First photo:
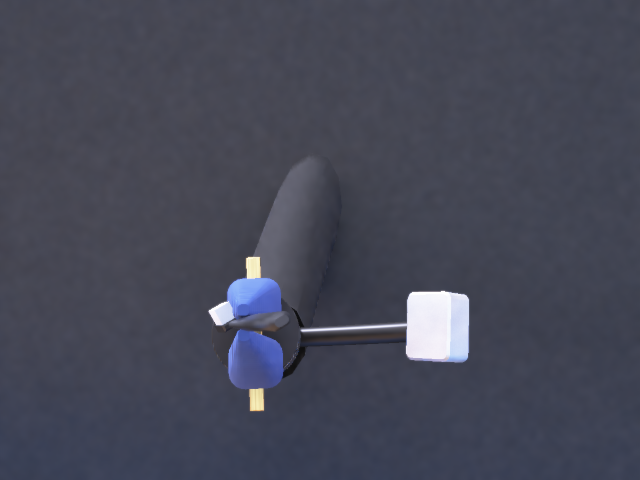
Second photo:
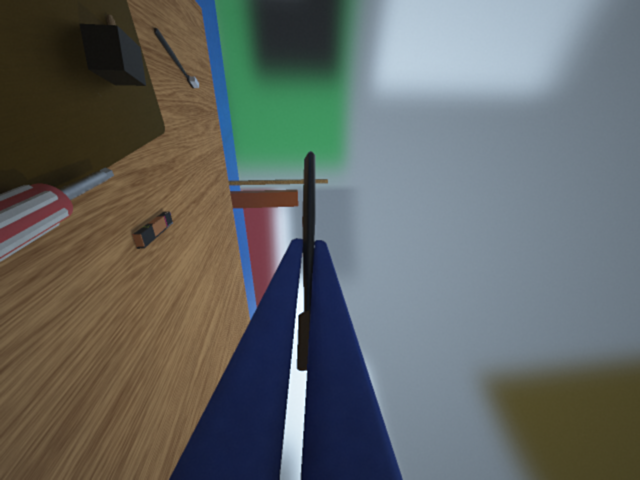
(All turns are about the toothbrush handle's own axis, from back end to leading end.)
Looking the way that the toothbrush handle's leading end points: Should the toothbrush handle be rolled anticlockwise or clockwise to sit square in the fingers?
anticlockwise
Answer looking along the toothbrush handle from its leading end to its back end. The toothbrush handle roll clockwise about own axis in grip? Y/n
no
